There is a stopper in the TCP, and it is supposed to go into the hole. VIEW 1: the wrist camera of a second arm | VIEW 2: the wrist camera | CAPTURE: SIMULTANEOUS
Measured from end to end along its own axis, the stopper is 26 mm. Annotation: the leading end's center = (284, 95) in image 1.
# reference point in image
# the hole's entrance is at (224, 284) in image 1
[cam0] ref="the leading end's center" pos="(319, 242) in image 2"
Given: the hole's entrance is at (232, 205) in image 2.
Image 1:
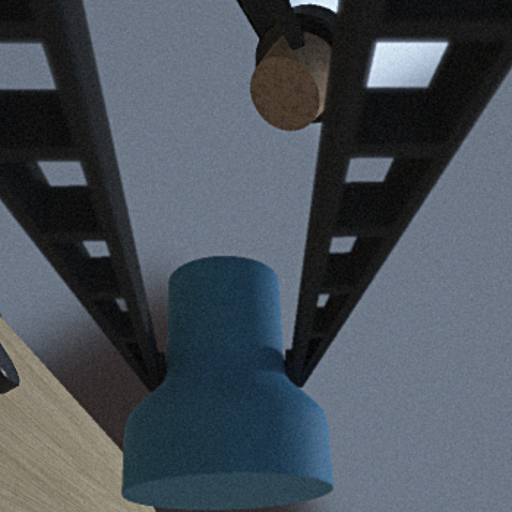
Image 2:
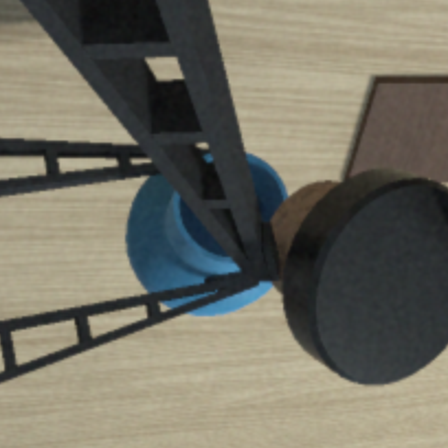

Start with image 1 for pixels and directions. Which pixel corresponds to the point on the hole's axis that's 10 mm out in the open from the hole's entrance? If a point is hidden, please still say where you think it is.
(223, 253)

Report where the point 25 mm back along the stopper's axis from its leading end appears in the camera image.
(312, 62)

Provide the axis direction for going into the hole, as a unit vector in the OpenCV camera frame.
[0.04, 0.92, -0.38]

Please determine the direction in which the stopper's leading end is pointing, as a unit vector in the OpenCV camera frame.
[-0.41, 0.70, -0.58]

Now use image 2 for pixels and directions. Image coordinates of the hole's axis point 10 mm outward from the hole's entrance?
(238, 198)

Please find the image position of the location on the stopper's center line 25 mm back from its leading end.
(399, 283)

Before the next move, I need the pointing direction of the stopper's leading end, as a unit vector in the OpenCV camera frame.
[-0.61, -0.25, 0.75]

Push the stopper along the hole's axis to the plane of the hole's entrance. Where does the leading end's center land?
(257, 281)

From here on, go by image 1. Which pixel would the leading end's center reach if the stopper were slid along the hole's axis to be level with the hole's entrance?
(298, 287)

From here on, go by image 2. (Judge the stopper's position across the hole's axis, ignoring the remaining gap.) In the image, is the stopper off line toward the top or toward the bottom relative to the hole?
Toward the bottom

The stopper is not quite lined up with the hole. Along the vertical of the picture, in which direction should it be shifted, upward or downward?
Upward

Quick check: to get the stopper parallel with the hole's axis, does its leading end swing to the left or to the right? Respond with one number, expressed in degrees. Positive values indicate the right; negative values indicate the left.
21

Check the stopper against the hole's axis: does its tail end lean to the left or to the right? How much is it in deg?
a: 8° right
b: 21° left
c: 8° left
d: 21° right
d

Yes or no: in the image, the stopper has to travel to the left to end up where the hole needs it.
Yes

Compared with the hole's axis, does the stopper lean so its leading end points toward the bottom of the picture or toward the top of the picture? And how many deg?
Up, 23°

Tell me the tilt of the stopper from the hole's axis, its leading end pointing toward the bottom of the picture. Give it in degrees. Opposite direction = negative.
-23

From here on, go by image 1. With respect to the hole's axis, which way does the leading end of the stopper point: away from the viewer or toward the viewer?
Toward

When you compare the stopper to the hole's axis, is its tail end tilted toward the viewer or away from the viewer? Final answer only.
Away

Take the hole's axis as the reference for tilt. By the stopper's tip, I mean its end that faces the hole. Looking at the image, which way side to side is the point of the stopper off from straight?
Left

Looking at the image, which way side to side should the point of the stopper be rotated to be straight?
Right
